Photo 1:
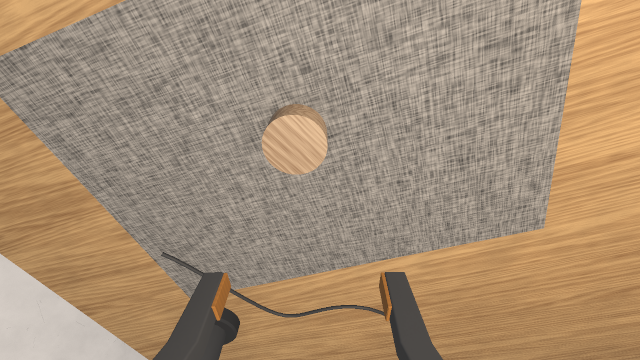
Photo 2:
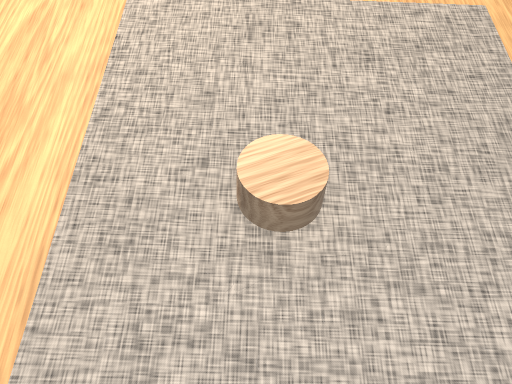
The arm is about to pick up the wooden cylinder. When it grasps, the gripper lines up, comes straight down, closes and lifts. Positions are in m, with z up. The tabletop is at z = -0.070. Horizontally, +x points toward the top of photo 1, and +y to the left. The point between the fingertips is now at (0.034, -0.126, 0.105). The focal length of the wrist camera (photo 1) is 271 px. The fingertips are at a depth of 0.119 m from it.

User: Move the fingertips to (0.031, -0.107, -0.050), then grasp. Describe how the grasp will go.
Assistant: It's held firmly, and lifts cleanly.
